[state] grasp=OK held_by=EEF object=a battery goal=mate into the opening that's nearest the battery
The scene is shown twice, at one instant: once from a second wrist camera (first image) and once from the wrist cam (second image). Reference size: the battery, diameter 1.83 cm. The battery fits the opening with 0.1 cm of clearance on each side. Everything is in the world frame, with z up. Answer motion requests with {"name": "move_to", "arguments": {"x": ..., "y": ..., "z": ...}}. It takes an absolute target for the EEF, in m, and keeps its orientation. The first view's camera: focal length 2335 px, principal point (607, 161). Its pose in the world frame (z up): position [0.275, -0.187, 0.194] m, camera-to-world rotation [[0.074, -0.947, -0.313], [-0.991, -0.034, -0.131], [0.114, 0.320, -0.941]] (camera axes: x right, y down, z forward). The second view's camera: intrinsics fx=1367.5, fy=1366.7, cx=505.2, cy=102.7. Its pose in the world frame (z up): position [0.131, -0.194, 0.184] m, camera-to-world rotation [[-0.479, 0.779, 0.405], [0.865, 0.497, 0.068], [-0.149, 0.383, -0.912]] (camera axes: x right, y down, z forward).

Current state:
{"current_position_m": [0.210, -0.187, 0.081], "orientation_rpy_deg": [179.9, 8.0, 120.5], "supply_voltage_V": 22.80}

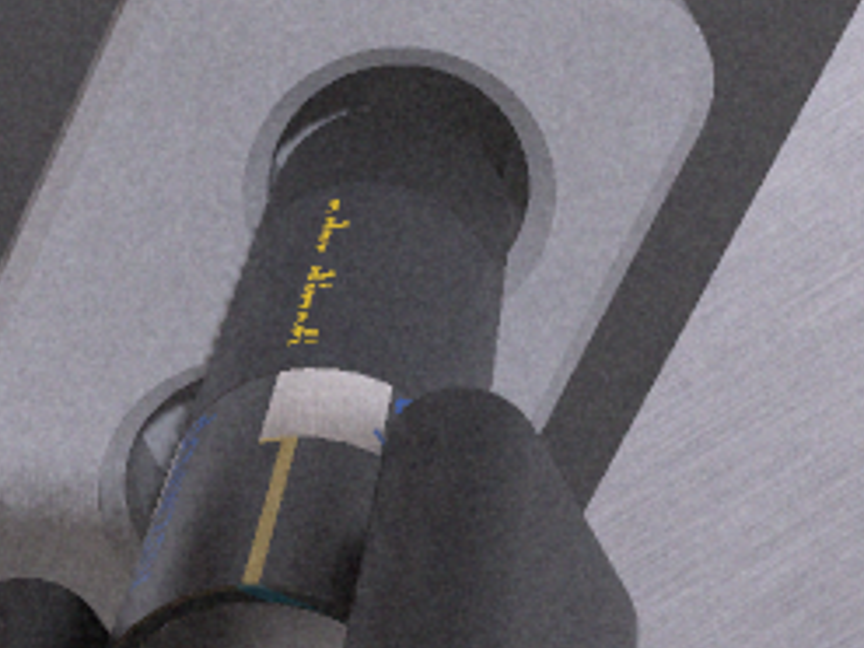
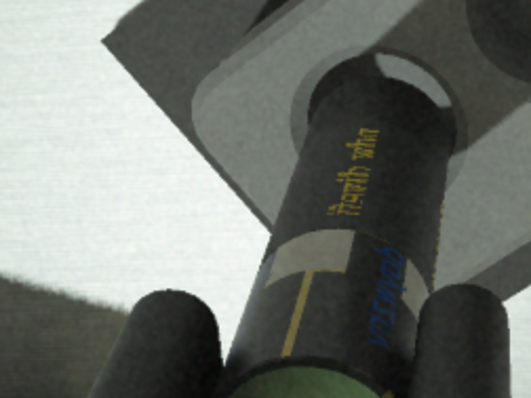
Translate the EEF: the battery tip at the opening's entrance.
{"name": "move_to", "arguments": {"x": 0.211, "y": -0.188, "z": 0.078}}
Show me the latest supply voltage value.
22.80 V
